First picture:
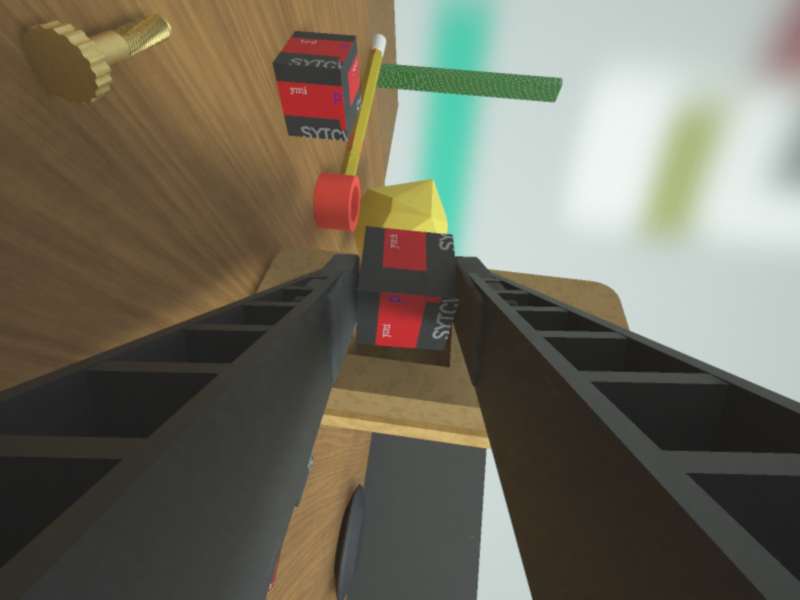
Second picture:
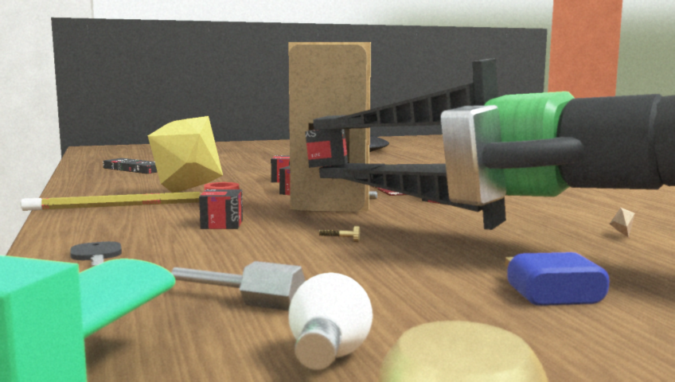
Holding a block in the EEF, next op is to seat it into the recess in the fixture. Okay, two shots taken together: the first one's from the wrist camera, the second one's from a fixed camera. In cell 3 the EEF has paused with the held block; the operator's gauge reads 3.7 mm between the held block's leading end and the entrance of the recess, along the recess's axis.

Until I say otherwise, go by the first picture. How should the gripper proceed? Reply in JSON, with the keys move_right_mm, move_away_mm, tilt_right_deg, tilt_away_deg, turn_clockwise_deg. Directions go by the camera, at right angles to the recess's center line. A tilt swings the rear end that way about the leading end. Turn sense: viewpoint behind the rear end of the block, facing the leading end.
{"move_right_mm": 1.3, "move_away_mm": 0.0, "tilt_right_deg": -4, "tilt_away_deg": 1, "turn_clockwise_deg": 7}
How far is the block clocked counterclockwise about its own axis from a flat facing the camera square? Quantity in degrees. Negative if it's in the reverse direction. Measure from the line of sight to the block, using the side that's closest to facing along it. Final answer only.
6
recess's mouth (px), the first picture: [404, 321]
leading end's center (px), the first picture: [400, 313]
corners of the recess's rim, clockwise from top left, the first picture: [366, 282], [454, 292], [449, 367], [347, 354]
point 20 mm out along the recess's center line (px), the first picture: [407, 274]
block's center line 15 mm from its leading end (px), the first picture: [406, 278]
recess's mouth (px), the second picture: [328, 143]
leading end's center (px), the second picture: [328, 146]
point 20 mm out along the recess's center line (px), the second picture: [325, 147]
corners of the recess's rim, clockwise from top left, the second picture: [308, 122], [349, 123], [349, 164], [308, 164]
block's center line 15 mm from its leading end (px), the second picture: [326, 147]
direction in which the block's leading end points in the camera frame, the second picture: [0.09, -0.11, 0.99]
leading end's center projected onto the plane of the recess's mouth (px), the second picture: [329, 145]
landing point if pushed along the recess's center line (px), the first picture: [400, 321]
